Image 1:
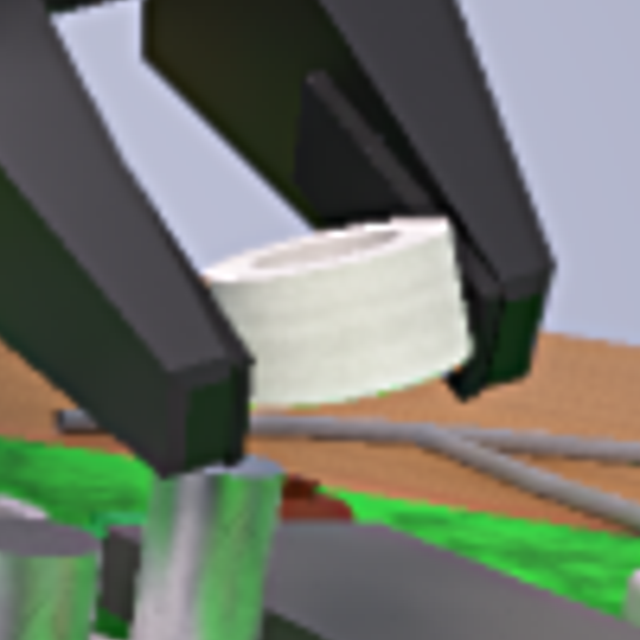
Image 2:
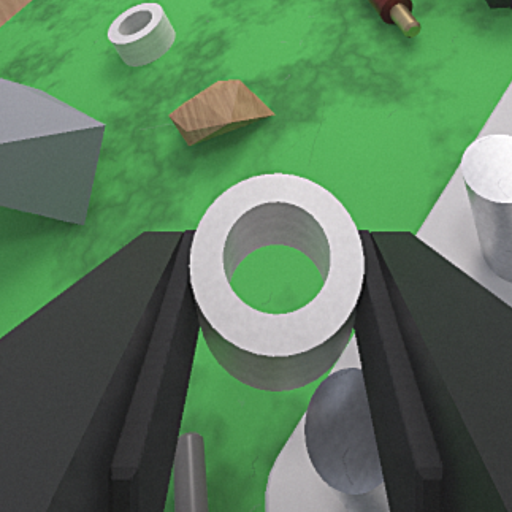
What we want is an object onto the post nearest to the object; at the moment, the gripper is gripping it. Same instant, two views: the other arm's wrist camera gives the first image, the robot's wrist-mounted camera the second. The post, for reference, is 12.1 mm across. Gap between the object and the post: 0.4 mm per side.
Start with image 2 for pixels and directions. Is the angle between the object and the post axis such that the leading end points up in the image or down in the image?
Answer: Up

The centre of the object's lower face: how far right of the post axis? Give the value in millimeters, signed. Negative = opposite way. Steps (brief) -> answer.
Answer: Leading end at [276, 295], post at [352, 426]
Gap along the axis ≈ 10.7 mm
Pushed straight on, it lands at [300, 332]
Its miss has a component of 45.6 px left
Scale that way ≈ 7.42 px/mm
Offset = 45.6 / 7.42 = 6.1 mm
Answer: -6.1

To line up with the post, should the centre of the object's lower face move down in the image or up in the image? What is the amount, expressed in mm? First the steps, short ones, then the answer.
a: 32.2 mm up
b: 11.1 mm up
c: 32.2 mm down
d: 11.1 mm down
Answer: Leading end at [276, 295], post at [352, 426]
Gap along the axis ≈ 10.7 mm
Pushed straight on, it lands at [300, 332]
Its miss has a component of 100.4 px up in the image
Scale that way ≈ 9.06 px/mm
Offset = 100.4 / 9.06 = 11.1 mm
Answer: d
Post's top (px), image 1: [219, 461]
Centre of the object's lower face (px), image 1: [349, 374]
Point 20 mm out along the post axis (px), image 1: [247, 249]
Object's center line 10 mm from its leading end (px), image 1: [327, 264]
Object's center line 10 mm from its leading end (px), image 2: [276, 258]
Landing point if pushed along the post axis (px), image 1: [331, 492]

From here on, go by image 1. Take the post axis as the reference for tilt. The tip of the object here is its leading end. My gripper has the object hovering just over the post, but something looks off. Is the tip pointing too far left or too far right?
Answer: Too far right.

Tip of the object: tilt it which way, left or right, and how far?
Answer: 18° to the left
